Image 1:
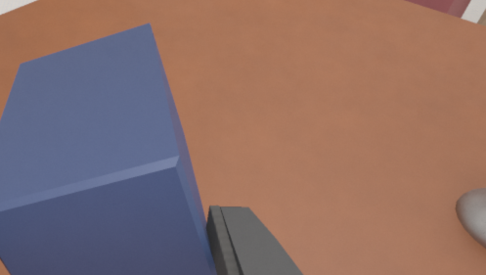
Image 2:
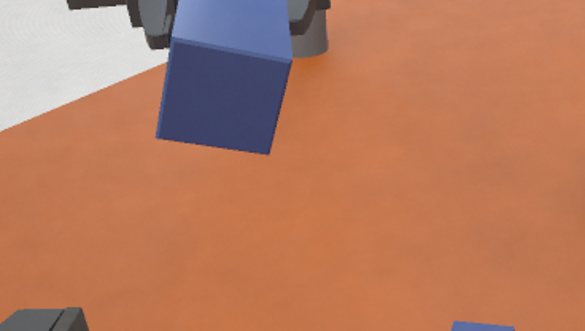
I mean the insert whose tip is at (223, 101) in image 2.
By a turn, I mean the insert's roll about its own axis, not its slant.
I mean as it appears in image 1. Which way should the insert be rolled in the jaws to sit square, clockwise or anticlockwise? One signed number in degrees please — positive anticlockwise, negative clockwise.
-19
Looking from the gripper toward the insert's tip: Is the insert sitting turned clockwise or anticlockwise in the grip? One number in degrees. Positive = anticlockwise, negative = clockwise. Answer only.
19
